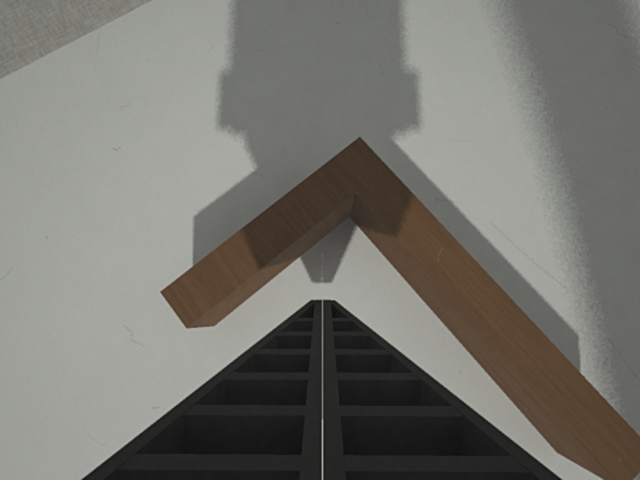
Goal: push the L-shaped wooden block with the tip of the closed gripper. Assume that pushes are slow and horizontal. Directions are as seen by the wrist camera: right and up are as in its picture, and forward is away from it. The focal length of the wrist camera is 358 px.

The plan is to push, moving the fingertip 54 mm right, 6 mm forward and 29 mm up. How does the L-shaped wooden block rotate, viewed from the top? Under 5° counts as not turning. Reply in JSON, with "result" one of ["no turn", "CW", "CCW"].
{"result": "no turn"}
